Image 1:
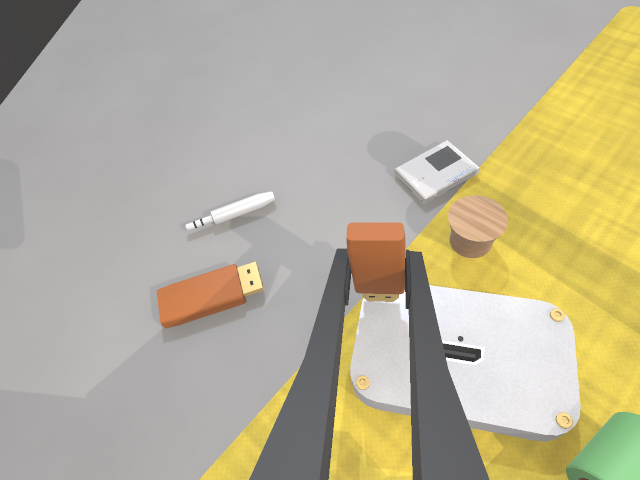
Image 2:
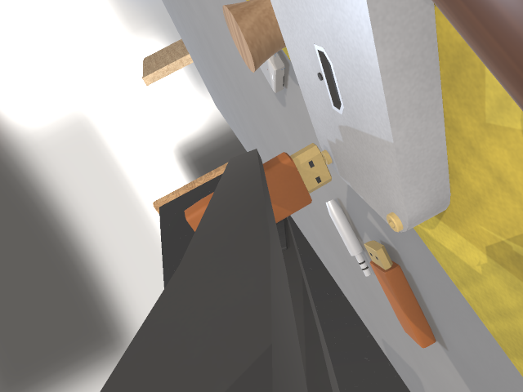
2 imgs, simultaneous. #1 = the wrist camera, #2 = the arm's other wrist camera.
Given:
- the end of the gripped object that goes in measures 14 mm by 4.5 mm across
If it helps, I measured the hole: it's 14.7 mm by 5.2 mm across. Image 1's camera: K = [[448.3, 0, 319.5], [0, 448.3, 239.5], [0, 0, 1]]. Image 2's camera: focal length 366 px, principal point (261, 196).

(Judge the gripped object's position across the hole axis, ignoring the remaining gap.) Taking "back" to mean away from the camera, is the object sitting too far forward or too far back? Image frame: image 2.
too far back
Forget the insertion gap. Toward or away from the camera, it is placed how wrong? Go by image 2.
Too far away from the camera
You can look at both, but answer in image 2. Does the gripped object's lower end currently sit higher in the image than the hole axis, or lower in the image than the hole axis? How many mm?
18 mm lower
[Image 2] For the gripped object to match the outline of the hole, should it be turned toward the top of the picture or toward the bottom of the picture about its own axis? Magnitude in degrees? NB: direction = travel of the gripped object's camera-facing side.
7° down
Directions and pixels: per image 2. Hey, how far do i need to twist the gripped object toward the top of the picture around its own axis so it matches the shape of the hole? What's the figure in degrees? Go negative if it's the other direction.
-7
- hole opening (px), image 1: (459, 352)
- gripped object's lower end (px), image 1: (380, 296)
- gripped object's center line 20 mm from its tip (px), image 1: (378, 271)
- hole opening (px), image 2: (331, 81)
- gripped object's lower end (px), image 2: (324, 162)
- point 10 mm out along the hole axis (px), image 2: (292, 101)
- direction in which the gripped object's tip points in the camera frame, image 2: [0.87, -0.50, 0.01]
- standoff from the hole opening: 3 mm
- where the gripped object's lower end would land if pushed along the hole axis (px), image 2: (332, 158)
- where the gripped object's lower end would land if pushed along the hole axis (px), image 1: (380, 300)
